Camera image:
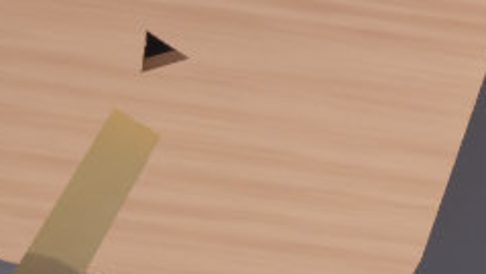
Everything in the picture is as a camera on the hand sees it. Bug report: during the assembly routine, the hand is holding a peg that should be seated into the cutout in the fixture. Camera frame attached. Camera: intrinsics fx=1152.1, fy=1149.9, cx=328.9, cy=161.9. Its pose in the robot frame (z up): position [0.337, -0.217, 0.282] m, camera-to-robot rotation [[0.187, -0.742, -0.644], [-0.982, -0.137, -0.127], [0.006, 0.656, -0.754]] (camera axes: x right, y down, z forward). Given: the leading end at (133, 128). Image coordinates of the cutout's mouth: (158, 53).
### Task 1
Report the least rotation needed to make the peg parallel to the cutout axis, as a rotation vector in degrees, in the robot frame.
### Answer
[16, 10, 0]
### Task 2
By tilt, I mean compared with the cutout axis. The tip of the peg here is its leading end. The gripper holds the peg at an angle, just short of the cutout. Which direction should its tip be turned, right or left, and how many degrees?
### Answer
Left, 15 degrees
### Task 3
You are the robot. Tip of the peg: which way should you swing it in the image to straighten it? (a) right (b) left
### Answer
b
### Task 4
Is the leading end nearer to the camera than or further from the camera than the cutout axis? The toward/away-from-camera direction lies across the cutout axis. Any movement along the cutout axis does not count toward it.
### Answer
further
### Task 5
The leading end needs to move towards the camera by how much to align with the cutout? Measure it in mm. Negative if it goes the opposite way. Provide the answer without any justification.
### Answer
3.3
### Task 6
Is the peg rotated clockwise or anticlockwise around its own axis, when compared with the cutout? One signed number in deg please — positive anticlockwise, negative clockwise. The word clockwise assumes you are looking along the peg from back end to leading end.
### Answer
12
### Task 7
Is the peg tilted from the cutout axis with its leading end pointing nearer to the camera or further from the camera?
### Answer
nearer
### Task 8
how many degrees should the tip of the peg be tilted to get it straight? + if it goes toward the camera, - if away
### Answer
-11°
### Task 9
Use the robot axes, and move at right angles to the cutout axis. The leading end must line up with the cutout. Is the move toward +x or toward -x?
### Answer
+x
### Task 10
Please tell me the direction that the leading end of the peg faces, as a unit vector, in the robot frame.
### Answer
[0.17, -0.27, -0.95]
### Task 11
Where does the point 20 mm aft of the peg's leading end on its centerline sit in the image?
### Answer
(87, 207)
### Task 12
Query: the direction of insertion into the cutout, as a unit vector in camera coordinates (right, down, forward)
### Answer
[-0.01, -0.66, 0.75]
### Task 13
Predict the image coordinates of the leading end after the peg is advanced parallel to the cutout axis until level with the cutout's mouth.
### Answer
(146, 64)
